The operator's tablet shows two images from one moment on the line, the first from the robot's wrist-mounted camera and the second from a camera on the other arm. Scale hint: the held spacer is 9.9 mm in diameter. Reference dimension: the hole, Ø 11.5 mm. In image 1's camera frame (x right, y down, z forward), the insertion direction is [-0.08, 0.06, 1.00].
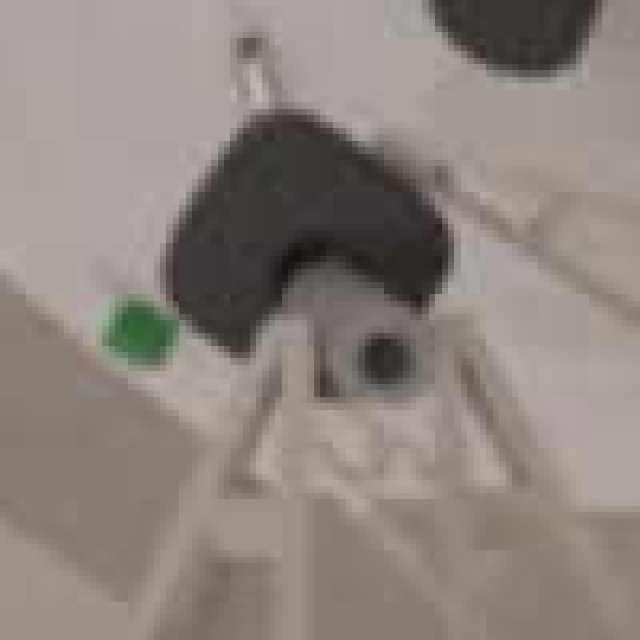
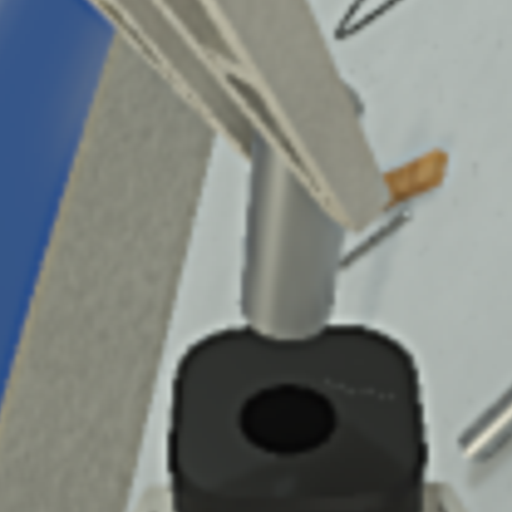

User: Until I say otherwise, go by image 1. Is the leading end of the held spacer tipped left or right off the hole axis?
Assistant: Left
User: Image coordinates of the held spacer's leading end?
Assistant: [326, 307]
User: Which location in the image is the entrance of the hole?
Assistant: [319, 281]
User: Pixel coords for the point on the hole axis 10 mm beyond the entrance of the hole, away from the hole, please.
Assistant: [323, 296]
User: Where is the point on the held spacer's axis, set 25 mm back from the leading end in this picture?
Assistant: [380, 354]
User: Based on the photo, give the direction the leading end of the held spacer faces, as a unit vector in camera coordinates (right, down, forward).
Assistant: [-0.23, 0.07, 0.97]
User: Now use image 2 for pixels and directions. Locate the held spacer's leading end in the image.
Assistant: [286, 305]
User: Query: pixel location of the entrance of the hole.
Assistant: [287, 418]
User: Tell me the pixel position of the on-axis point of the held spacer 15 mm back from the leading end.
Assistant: [298, 201]
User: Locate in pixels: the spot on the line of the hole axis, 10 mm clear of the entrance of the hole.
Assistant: [286, 355]
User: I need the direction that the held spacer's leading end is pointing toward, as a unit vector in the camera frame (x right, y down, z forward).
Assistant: [-0.09, 0.77, 0.63]
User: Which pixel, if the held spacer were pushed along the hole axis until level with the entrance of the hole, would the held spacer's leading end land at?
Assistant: [288, 418]
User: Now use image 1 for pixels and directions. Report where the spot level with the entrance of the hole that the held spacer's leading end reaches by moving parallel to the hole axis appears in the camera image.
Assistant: [319, 280]
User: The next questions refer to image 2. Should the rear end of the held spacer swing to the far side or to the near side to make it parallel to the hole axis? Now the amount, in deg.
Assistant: Far side, 7 degrees
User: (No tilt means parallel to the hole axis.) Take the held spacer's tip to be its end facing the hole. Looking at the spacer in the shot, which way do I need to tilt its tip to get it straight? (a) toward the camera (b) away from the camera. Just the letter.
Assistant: a
